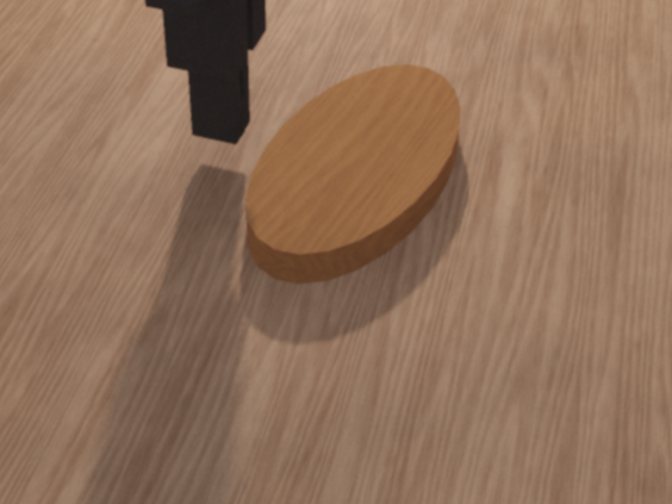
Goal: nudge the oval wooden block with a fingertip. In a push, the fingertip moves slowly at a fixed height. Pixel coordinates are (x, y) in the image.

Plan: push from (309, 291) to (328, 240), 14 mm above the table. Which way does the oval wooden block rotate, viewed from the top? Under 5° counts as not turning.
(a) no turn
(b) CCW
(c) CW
a
